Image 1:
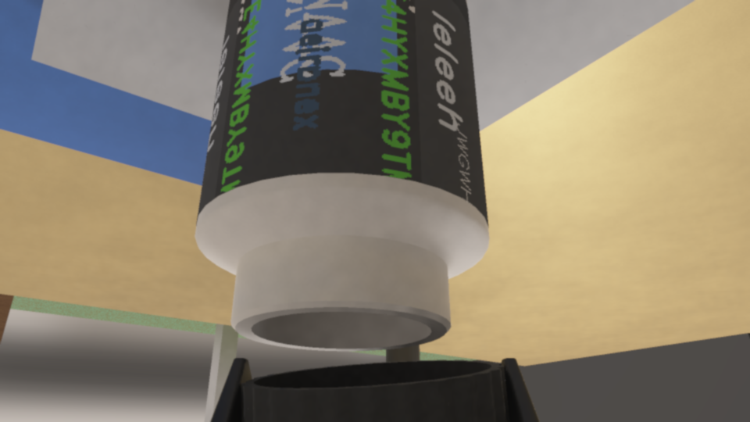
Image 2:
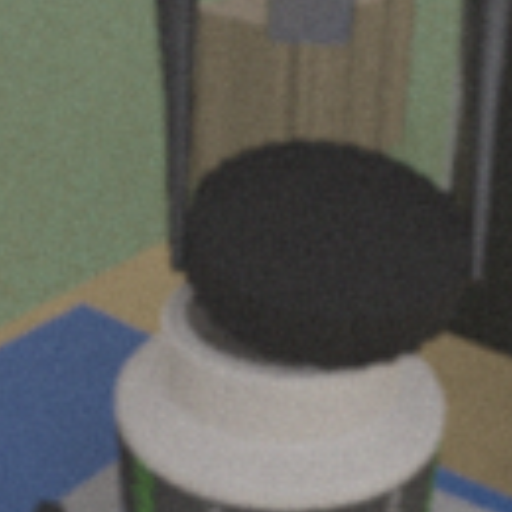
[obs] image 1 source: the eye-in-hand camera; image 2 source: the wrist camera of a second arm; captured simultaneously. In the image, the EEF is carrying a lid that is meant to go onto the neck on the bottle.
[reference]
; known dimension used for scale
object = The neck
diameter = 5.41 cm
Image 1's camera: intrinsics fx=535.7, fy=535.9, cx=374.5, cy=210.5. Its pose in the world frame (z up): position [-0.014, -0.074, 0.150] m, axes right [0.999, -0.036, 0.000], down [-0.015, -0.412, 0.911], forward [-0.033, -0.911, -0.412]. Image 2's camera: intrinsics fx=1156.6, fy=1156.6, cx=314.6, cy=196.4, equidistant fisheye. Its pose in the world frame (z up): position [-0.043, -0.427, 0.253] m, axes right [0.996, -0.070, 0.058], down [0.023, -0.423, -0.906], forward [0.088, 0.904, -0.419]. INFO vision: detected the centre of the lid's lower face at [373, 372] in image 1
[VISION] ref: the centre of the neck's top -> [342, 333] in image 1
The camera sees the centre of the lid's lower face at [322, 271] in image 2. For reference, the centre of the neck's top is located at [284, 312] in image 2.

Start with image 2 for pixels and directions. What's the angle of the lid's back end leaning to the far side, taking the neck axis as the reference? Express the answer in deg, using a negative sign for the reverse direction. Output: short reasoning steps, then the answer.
Leading end at [322, 271]
10 mm back along its center line: [328, 235]
If it were straight, that would be at [324, 230]
The difference has a component of 4.4 px to the near side
At about 2.09 px/mm, that's 4.4 / 2.09 = 2.1 mm
Its back end leans asin(2.1 / 10) = 12° that way, so its leading end points to the far side
Answer: -12
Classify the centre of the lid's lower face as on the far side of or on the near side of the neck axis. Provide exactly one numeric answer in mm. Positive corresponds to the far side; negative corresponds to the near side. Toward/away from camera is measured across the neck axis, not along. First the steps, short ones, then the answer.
Image 2: leading end at [322, 271], neck at [284, 312]
Image 1: leading end at [373, 372], neck at [342, 333]
Let g be the gap along the axis, d the offset away from image 2's camera, and s the offset to the right in image 2
s ≈ 7.6 mm
In image 2 it looks 9.5 mm out along the axis: 0.86 g + 0.51 d - 0.01 s = 9.5
In image 1 it looks 9.0 mm out along the axis: 0.98 g - 0.2 d = 9.0
Solving: g = 9.7 mm, d = 2.4 mm
Answer: 2.4
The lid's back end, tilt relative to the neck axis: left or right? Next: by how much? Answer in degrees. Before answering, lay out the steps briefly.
Leading end at [322, 271]
10 mm back along its center line: [328, 235]
If it were straight, that would be at [324, 230]
The difference has a component of 3.6 px right
At about 4.67 px/mm, that's 3.6 / 4.67 = 0.8 mm
Its back end leans asin(0.8 / 10) = 5° that way, so its leading end points left
Answer: 5° right
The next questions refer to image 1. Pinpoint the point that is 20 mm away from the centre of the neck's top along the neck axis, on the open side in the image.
[339, 419]
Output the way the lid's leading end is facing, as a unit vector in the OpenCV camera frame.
[-0.07, -0.98, 0.20]
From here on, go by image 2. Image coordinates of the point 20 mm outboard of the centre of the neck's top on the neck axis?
[289, 231]
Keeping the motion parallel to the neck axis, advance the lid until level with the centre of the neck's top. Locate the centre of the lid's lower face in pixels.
[319, 309]
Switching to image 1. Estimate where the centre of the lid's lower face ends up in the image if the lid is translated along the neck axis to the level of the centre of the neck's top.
[373, 331]
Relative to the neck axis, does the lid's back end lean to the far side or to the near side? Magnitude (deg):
12° to the far side
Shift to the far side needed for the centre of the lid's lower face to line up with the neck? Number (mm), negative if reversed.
2.3
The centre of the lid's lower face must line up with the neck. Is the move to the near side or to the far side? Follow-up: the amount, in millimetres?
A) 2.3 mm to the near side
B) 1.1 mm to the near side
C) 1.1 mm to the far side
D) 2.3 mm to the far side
D
